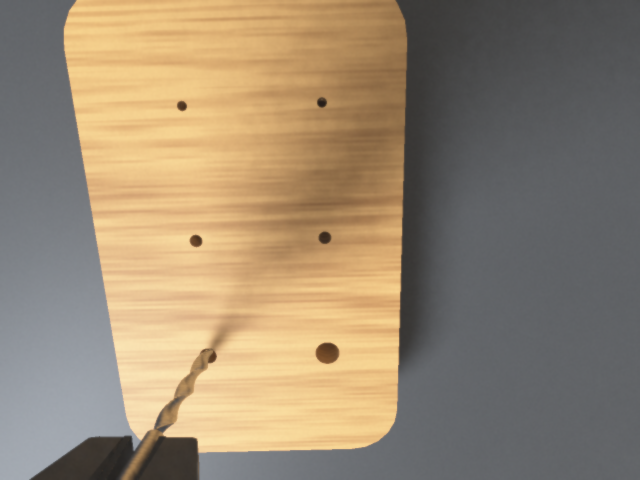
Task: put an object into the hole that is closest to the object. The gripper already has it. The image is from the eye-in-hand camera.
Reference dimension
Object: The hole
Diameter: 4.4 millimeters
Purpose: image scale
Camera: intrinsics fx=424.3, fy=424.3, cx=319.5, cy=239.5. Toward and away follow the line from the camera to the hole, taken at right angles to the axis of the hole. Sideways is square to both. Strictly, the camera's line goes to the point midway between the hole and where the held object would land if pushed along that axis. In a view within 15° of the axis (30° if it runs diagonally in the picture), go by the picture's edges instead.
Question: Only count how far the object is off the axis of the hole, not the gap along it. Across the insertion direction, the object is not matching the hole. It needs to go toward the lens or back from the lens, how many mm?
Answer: Back from the lens, 1 mm.

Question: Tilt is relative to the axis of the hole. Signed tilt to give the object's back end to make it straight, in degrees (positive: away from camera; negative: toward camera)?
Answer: -2°

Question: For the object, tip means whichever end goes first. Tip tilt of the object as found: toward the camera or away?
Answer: As found, the tip is tilted 2° toward the camera.

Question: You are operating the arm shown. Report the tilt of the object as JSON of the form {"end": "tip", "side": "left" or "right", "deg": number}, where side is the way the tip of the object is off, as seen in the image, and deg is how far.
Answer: {"end": "tip", "side": "right", "deg": 4}

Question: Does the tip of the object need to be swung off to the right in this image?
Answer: No.

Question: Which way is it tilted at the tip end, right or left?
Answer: right
